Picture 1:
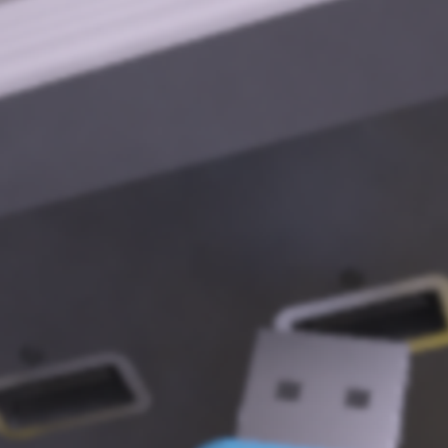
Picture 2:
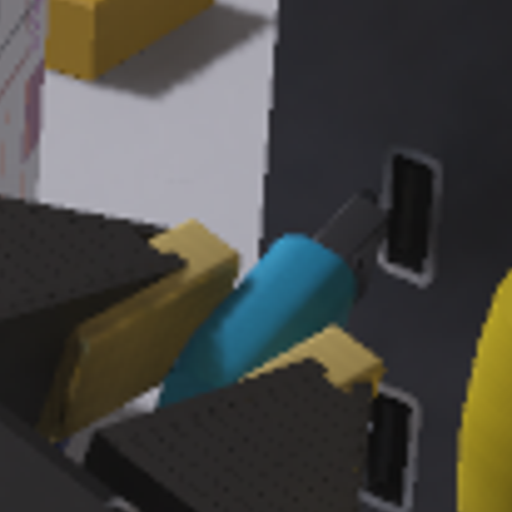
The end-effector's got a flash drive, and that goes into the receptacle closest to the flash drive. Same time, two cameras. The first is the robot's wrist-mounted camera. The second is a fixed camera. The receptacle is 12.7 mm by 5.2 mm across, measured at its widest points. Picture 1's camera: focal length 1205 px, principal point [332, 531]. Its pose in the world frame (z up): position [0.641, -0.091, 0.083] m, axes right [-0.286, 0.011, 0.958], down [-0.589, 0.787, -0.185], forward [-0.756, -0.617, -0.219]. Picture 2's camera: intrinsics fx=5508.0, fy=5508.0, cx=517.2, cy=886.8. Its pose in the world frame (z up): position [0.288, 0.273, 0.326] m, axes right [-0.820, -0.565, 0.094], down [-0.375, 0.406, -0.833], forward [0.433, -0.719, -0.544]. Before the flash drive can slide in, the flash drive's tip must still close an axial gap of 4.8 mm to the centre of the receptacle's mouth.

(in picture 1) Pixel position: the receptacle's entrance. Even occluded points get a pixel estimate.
[370, 326]

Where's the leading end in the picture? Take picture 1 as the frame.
[334, 351]

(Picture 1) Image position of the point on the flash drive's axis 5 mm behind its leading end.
[324, 403]

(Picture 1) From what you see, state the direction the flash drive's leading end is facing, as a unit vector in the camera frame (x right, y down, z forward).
[0.14, -0.88, 0.46]

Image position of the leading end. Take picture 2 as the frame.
[361, 242]

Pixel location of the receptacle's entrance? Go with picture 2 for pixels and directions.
[409, 214]

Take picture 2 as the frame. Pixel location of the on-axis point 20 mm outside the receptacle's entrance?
[296, 276]

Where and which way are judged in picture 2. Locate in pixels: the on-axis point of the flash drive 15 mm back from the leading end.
[292, 319]

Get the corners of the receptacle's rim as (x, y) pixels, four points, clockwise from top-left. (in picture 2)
[394, 151], [435, 167], [424, 276], [384, 260]

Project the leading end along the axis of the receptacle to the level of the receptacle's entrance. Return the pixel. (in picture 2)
[388, 227]

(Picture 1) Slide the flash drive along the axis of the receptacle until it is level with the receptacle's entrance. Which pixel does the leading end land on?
[333, 310]

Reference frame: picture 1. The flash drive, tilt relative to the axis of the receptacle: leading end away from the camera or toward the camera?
Toward

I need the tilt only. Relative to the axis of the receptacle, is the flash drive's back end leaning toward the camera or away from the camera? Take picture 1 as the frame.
Away

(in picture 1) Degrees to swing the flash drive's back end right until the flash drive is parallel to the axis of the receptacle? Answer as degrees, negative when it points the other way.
9

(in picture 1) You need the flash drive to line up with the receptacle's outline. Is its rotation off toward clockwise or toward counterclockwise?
It's off toward clockwise.

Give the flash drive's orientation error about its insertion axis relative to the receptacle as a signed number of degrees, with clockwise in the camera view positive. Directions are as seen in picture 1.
17°

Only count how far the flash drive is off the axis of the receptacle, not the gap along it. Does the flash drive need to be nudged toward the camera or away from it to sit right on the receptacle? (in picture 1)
Away from it

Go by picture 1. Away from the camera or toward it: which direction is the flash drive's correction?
Away from the camera.
